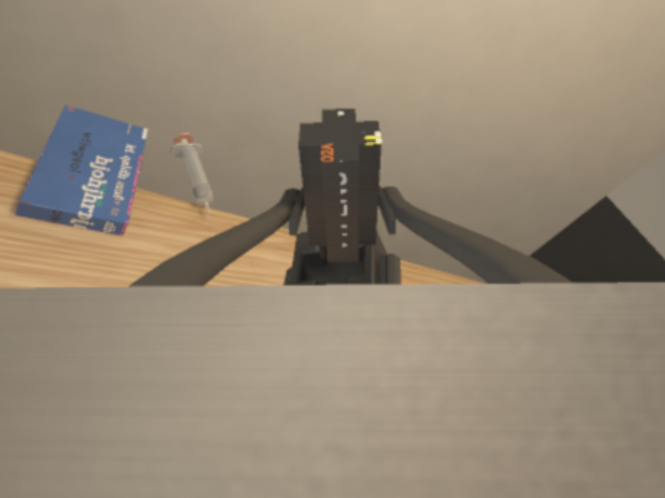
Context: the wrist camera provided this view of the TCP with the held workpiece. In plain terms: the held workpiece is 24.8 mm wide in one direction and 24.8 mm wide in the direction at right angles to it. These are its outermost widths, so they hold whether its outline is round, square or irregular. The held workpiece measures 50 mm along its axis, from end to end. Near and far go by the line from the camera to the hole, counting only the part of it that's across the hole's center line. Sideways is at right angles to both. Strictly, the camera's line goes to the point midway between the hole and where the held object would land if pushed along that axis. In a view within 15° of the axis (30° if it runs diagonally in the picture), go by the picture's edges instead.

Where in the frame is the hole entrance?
(330, 262)

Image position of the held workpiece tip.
(342, 233)

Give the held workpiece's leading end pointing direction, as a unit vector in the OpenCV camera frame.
[0.06, 0.76, 0.65]

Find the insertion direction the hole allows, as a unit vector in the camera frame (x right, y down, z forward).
[0.35, 0.72, 0.60]

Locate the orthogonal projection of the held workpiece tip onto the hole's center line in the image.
(319, 242)

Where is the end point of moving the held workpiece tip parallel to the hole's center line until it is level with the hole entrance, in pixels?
(352, 253)

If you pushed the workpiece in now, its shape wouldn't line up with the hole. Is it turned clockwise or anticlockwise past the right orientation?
It's turned anticlockwise past it.

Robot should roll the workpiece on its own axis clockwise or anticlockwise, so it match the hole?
clockwise

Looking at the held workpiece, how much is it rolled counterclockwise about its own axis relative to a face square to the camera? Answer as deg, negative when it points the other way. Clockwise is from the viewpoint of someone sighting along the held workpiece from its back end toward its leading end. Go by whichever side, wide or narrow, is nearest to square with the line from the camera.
0

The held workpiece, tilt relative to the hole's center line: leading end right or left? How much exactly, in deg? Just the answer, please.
left, 15°

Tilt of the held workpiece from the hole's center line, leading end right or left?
left

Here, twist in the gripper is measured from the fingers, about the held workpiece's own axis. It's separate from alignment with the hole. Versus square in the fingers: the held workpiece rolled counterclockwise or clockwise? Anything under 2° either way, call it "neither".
neither

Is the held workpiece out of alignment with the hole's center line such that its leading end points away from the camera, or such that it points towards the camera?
away
